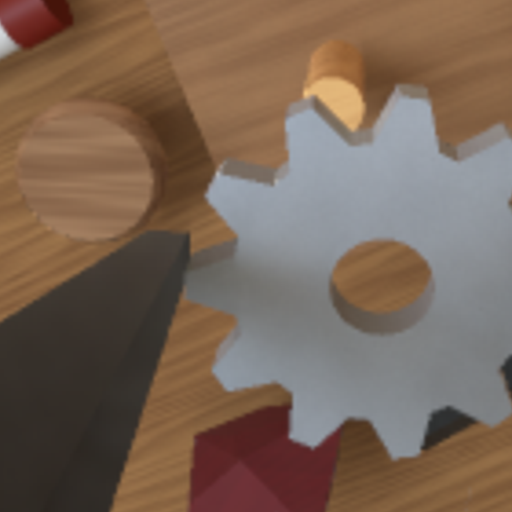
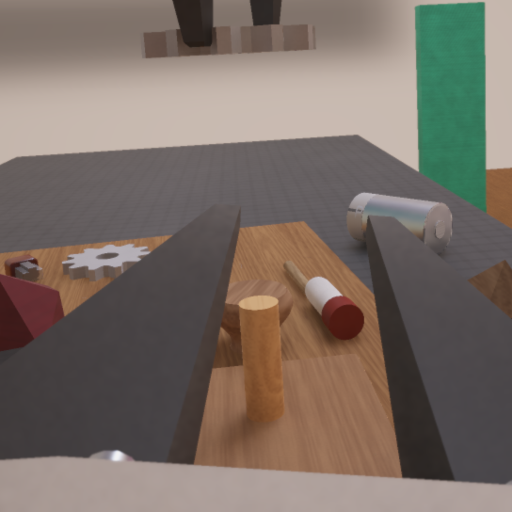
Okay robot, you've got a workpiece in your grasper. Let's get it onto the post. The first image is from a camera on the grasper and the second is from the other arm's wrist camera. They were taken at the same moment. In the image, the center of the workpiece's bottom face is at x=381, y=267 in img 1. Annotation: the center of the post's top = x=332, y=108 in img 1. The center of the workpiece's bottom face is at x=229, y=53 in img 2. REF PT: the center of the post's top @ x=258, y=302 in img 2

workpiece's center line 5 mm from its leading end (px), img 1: x=381, y=281
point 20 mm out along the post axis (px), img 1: x=329, y=134
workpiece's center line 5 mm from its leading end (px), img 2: x=228, y=37
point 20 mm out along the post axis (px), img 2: x=254, y=247
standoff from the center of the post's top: 86 mm
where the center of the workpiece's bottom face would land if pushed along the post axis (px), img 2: x=248, y=312
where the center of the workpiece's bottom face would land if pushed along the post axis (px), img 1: x=376, y=112
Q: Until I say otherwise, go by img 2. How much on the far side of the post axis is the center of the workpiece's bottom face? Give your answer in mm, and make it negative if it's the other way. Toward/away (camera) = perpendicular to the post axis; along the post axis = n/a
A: -9
